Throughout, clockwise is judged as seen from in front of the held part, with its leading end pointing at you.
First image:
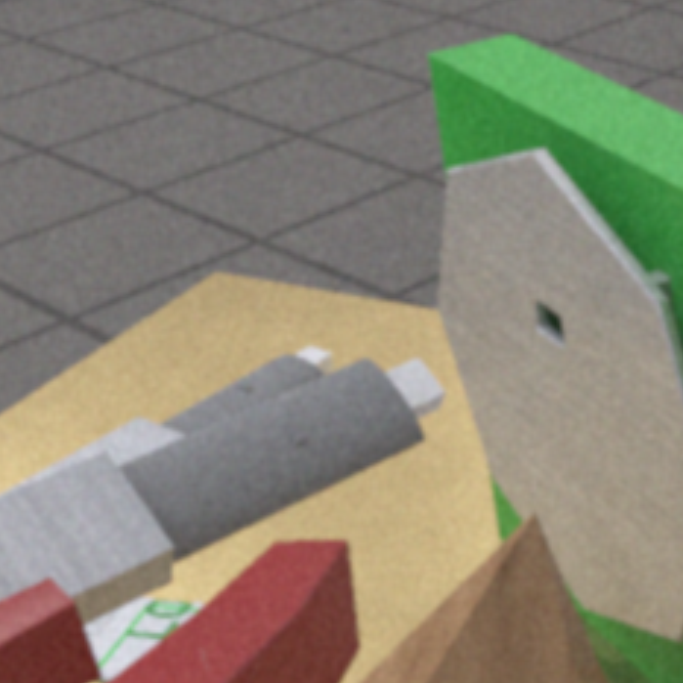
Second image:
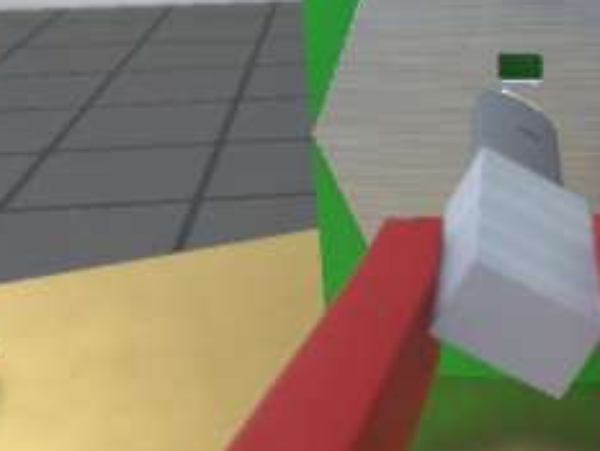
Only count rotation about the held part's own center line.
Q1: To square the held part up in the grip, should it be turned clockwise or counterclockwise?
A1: clockwise
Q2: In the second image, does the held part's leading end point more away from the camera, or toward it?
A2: away
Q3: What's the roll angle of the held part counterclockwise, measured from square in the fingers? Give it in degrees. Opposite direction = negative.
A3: +31.1
